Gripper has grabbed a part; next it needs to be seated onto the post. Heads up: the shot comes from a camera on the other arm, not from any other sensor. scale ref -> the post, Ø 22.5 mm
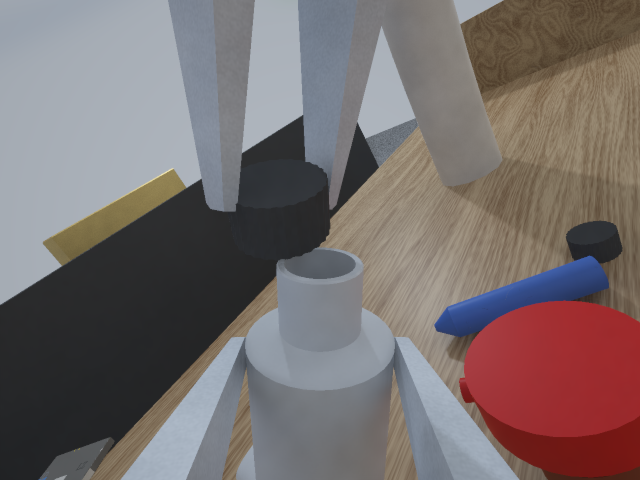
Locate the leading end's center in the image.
[282, 229]
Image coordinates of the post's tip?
[319, 263]
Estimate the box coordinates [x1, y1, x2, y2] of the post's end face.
[278, 247, 361, 281]
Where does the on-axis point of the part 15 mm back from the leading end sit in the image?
[275, 182]
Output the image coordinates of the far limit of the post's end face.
[317, 247]
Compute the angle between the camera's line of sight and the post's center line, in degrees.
66°
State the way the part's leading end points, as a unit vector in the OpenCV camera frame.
[0.06, 0.81, 0.59]
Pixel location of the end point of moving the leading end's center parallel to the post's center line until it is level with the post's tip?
[282, 246]
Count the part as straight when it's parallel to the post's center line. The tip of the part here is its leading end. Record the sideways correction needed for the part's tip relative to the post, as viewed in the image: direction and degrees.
Left, 4°
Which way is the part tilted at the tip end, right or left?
Right
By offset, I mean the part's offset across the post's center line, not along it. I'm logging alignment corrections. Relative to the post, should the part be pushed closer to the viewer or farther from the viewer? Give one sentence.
It should be pushed closer to the viewer.
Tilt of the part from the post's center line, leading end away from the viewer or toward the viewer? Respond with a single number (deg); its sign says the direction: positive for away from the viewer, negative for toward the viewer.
15
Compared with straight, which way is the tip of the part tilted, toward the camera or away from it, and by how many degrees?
Away from the camera, 15°
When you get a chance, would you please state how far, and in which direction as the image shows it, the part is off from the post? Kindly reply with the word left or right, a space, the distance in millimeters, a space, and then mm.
left 10.0 mm
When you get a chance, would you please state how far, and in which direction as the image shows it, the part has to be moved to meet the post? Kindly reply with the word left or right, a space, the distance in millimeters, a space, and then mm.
right 10.0 mm
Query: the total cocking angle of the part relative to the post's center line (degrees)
16°
